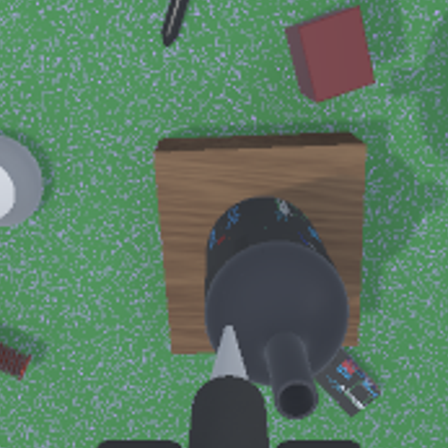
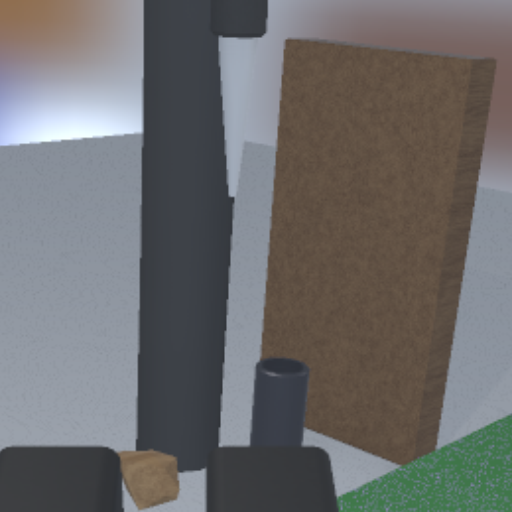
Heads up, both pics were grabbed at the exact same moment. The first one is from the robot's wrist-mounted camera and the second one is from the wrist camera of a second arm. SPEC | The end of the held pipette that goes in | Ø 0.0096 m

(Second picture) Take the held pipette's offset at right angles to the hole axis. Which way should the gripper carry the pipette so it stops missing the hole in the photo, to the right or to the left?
It should carry it to the right.
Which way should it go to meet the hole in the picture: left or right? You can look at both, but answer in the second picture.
Right
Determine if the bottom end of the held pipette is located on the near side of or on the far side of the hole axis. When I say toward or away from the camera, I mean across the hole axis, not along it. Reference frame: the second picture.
Far side
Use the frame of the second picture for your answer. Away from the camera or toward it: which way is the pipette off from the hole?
away
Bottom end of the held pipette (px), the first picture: (228, 329)
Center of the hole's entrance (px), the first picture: (296, 400)
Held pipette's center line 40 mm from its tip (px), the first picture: (228, 412)
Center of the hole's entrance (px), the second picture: (282, 365)
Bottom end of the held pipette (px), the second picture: (232, 195)
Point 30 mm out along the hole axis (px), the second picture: (293, 239)
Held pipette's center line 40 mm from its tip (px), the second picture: (238, 25)
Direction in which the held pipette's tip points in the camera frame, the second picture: [-0.02, 0.89, 0.46]
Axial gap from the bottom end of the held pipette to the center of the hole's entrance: 32.0 mm
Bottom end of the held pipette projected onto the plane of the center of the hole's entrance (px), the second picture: (225, 317)
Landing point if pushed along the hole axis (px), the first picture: (226, 287)
